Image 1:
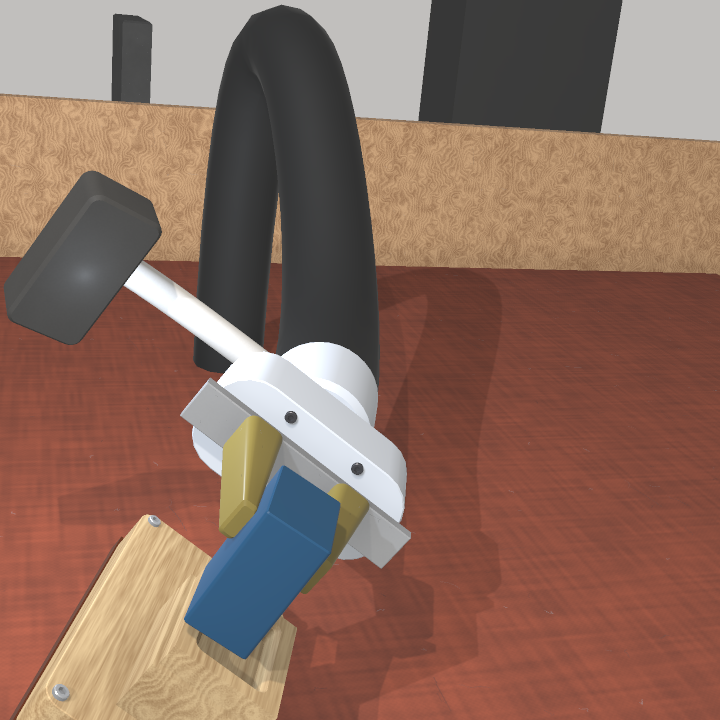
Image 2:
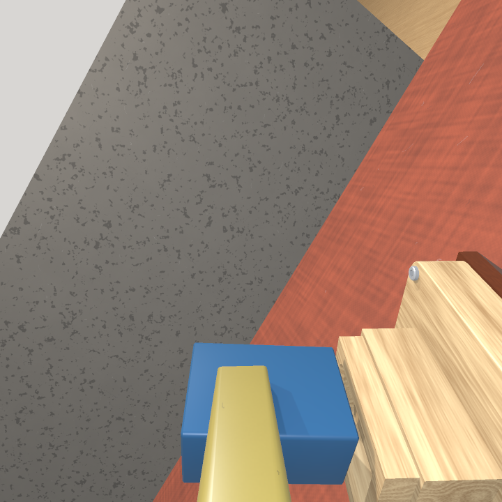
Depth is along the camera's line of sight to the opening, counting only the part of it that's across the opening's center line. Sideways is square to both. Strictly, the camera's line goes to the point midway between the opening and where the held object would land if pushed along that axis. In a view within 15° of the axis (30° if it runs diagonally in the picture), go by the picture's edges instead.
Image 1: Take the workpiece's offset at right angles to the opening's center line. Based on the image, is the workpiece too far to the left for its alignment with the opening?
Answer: Yes

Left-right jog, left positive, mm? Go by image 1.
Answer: -10.2 mm

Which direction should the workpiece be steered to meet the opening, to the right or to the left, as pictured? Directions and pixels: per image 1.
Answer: It should be steered to the right.

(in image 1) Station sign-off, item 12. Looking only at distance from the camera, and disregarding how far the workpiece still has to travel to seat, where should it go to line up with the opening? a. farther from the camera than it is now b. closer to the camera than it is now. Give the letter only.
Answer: a

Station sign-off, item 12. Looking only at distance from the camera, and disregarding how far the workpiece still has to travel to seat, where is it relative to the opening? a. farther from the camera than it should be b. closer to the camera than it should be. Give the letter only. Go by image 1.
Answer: b

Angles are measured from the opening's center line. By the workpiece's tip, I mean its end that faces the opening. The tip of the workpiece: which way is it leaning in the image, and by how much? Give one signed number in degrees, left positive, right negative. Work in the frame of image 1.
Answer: -4°

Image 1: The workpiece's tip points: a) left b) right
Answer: b
